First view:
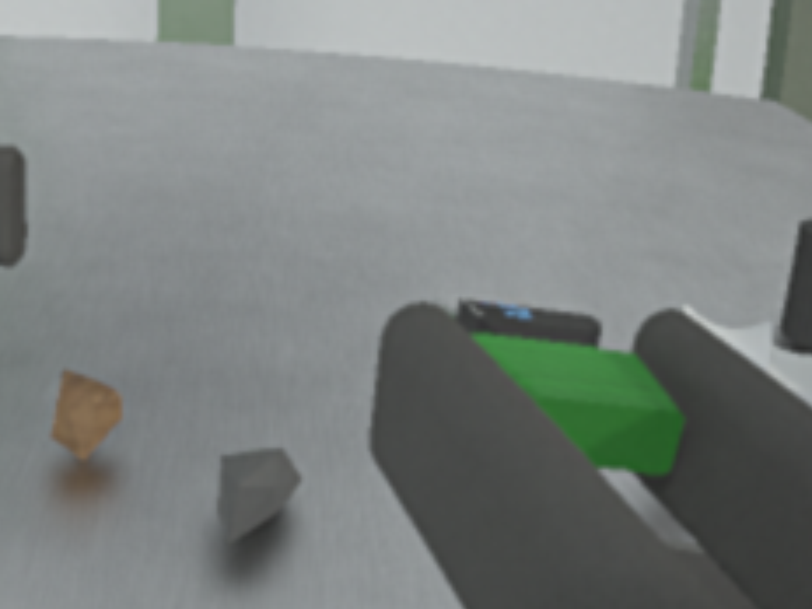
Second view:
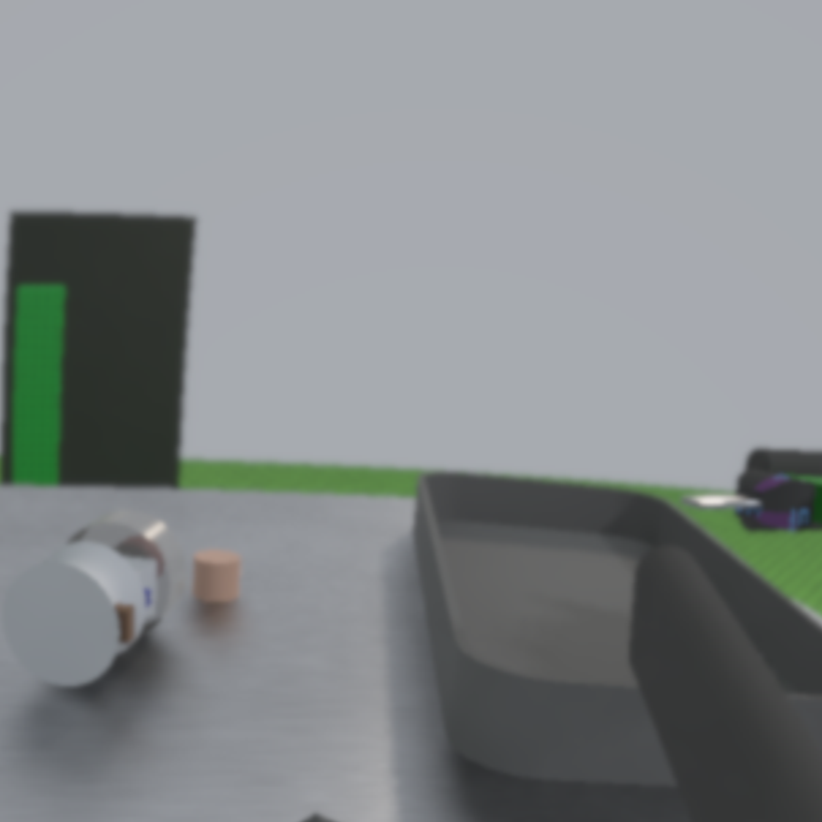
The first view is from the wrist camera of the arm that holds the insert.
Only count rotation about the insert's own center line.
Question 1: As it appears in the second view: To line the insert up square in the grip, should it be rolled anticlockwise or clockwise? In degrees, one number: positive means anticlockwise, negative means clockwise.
-5

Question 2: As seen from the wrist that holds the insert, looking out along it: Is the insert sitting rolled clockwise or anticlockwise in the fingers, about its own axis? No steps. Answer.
Clockwise

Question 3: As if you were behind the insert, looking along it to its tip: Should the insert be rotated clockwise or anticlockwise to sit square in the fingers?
Anticlockwise
